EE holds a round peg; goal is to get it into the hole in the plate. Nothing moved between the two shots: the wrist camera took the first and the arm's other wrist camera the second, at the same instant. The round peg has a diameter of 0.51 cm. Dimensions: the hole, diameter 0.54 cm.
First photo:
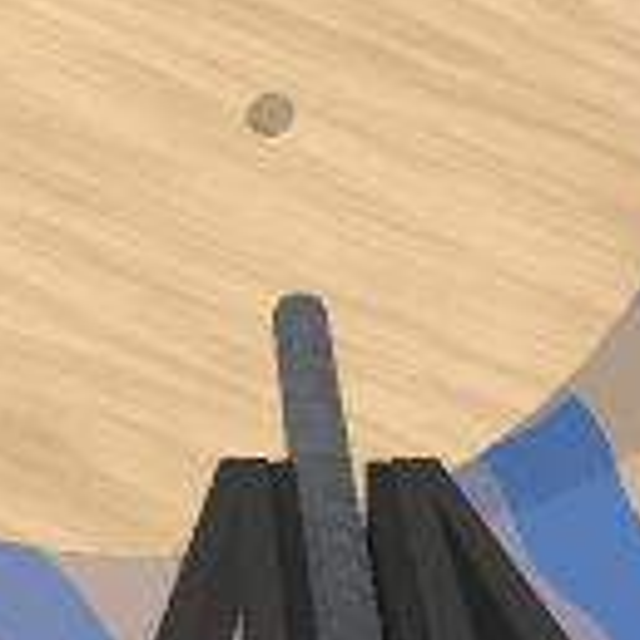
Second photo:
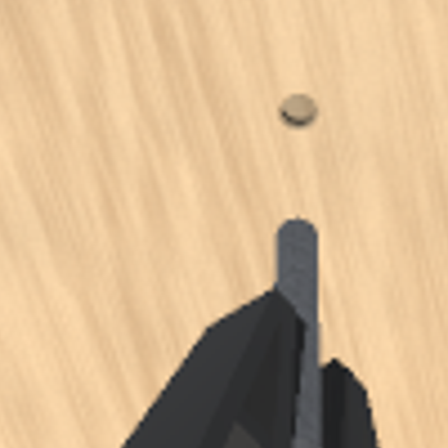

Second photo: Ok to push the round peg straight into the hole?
Yes. It's lined up and straight, so guide it straight in.
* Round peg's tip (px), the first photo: (299, 318)
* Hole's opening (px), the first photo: (271, 118)
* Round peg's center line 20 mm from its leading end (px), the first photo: (323, 486)
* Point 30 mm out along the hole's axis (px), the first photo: (293, 273)
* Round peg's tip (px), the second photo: (297, 236)
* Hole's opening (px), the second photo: (299, 111)
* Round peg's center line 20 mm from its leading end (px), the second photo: (295, 331)
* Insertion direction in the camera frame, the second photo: [-0.07, -0.38, 0.92]
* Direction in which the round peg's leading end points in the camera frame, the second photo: [-0.07, -0.37, 0.92]
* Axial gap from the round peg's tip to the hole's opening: 36.6 mm
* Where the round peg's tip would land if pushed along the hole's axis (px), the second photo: (299, 110)
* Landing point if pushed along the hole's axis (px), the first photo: (272, 118)

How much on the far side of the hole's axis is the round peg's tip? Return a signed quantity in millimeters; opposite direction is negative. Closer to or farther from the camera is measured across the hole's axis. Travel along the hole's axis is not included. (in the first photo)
0.1
